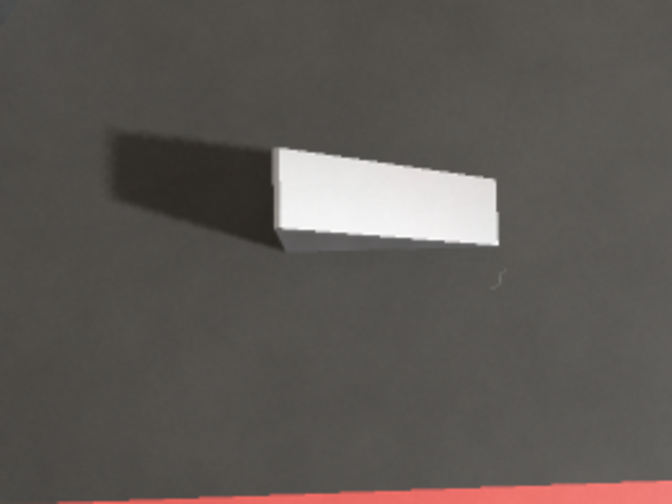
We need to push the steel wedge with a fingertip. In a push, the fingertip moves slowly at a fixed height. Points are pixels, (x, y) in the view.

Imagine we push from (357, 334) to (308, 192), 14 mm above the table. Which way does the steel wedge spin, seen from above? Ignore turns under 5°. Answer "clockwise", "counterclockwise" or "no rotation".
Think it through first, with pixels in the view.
In the view, it goes mostly up.
The center of mass is at (361, 207).
The push's line passes left of the center of mass.
Pushing up, left of the center of mass, turns it clockwise.
Answer: clockwise
